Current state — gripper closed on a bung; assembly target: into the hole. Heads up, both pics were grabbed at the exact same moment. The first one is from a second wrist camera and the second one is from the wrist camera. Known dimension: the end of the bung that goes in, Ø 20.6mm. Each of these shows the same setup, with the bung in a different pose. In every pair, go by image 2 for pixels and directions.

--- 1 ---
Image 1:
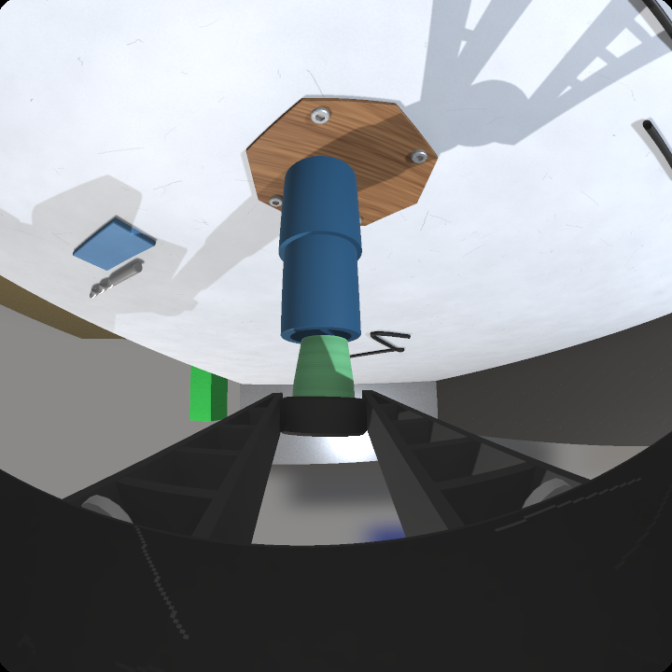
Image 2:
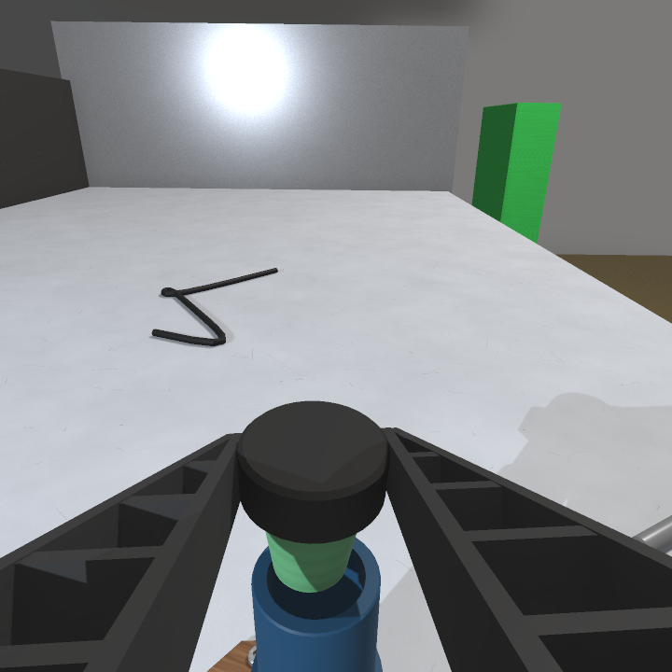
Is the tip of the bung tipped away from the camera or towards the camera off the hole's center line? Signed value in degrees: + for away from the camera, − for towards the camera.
3
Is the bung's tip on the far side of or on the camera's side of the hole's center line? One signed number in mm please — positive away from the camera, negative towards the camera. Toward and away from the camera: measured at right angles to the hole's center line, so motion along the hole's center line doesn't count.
3.2

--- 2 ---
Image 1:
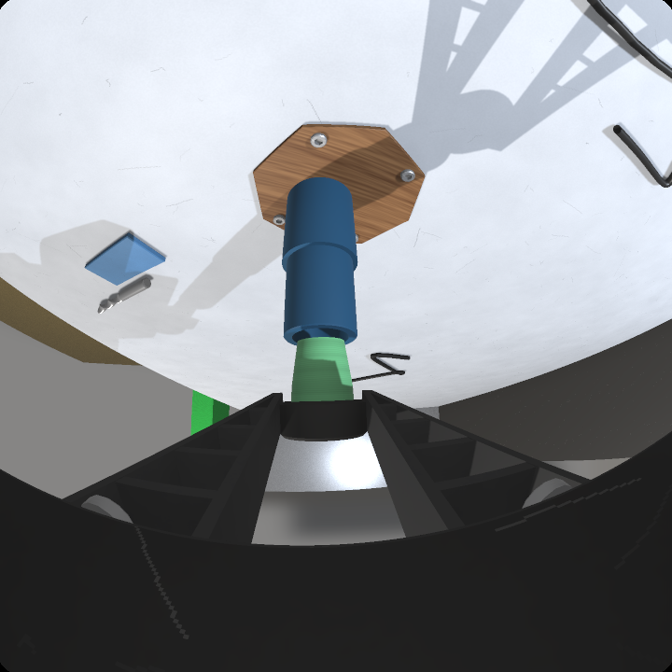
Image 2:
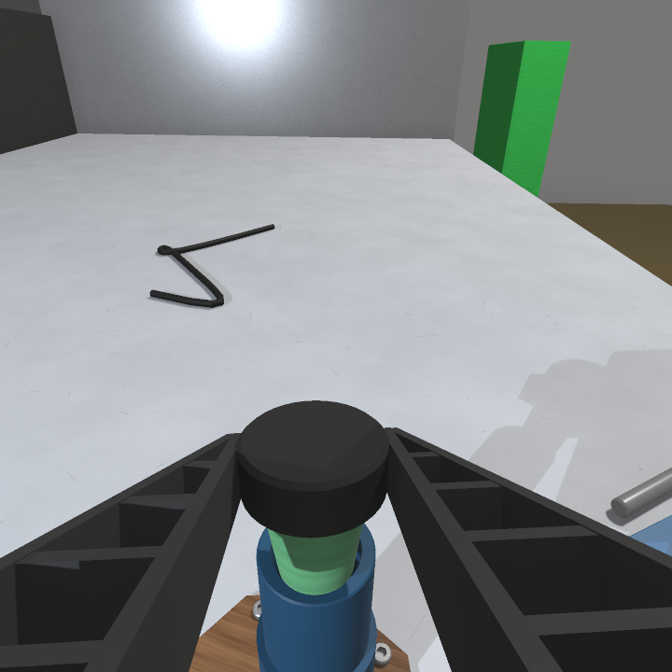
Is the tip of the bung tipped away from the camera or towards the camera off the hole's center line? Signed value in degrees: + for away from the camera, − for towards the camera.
-7
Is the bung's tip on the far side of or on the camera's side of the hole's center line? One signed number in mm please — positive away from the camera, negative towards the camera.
-6.2

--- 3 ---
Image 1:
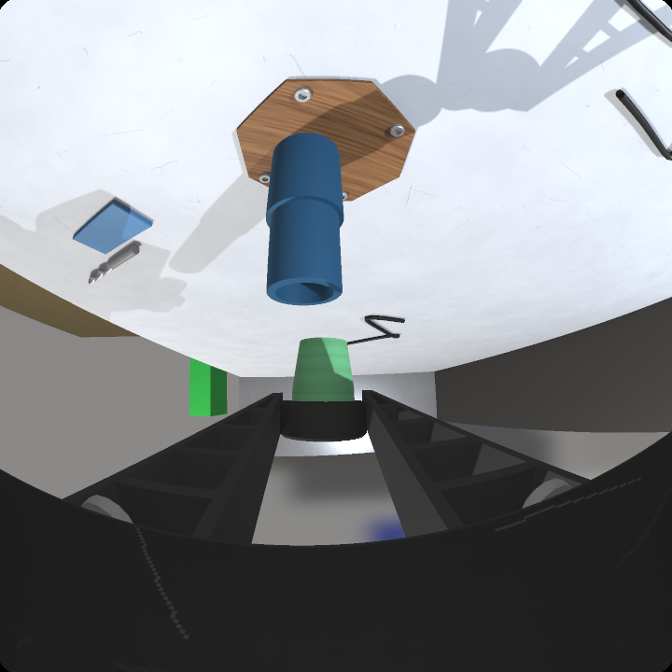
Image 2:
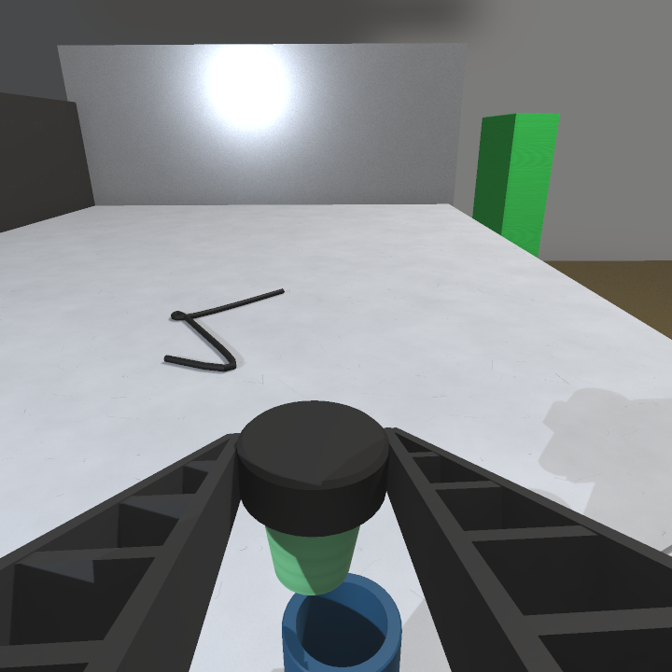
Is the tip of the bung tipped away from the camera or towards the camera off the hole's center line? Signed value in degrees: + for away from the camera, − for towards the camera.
-1
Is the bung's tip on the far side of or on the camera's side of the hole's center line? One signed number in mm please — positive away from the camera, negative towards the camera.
0.3

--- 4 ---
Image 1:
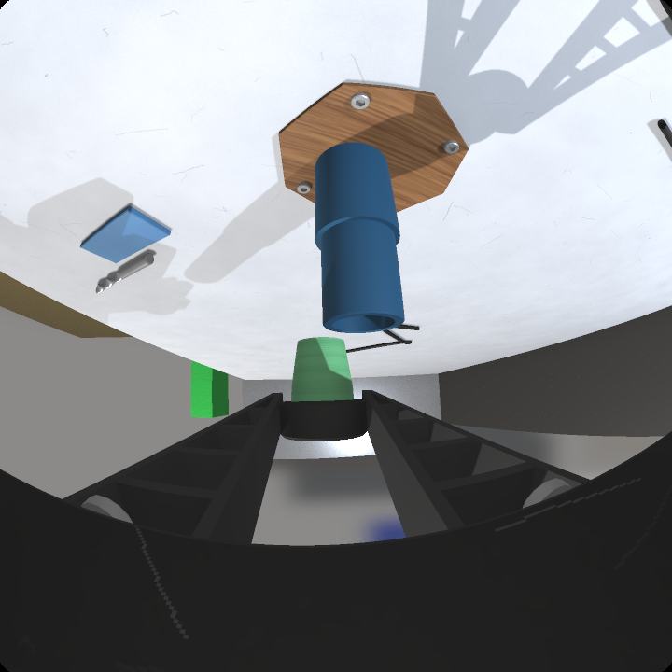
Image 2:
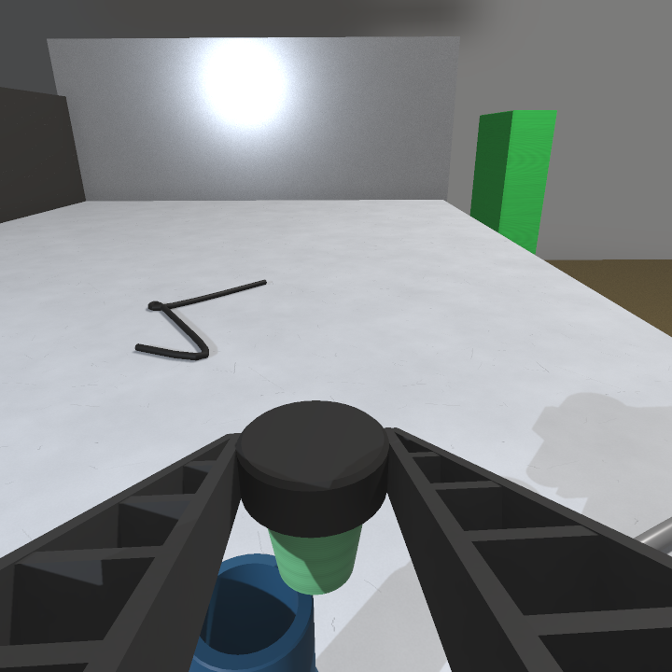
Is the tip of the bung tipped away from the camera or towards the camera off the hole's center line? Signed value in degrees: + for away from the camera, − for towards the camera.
0
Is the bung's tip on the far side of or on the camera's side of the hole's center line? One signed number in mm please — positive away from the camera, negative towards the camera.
4.4
